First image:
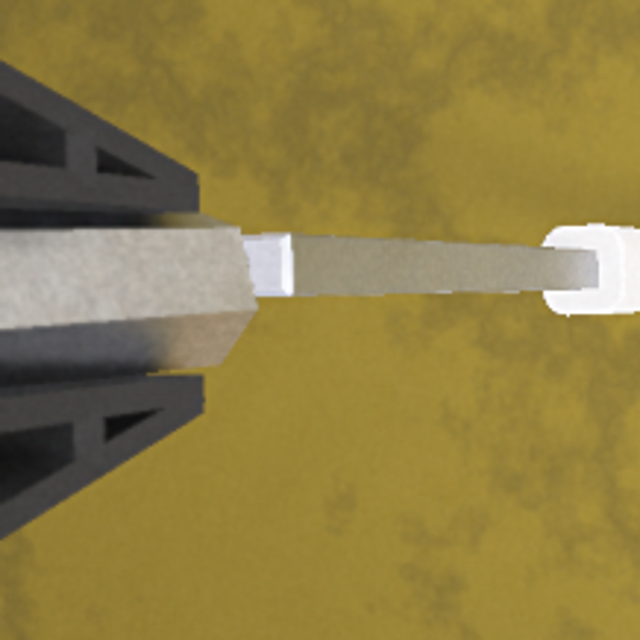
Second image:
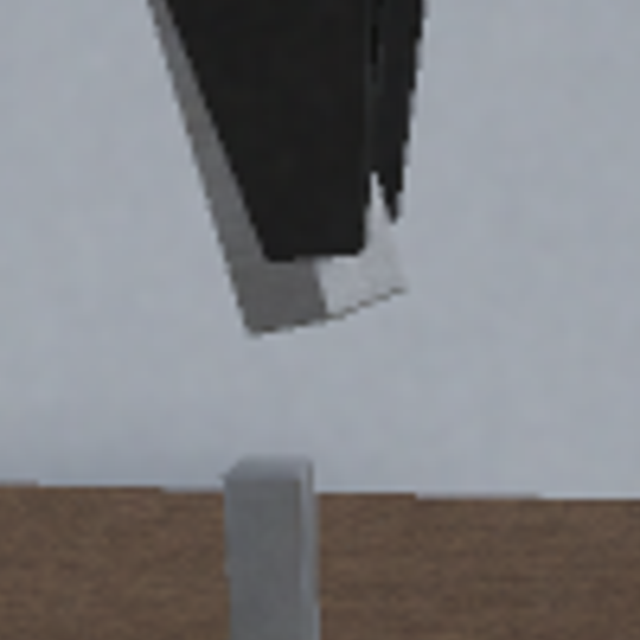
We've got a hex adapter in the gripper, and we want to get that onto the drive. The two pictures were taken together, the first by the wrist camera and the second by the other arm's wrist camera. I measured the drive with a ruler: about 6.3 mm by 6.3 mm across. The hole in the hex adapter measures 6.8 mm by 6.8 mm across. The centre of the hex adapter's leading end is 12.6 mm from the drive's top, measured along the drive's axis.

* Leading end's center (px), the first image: (206, 285)
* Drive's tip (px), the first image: (259, 265)
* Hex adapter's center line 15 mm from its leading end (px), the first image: (18, 295)
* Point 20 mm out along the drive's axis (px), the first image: (83, 262)
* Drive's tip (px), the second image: (268, 463)
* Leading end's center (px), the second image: (325, 307)
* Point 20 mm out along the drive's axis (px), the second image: (260, 207)
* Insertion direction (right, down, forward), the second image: [0.04, 0.98, 0.22]
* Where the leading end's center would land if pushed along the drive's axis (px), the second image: (329, 469)
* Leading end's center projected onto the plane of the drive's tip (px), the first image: (305, 284)

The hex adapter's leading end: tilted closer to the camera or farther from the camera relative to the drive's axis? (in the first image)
Closer

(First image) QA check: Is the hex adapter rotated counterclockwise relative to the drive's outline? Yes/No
No

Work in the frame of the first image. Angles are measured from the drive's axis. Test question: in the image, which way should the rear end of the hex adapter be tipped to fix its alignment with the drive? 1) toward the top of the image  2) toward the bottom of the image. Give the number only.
1

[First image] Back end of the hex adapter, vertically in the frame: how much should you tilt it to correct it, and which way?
3°, up

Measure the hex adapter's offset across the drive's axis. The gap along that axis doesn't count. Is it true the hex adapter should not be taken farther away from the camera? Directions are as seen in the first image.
No

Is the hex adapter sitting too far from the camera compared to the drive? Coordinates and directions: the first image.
No
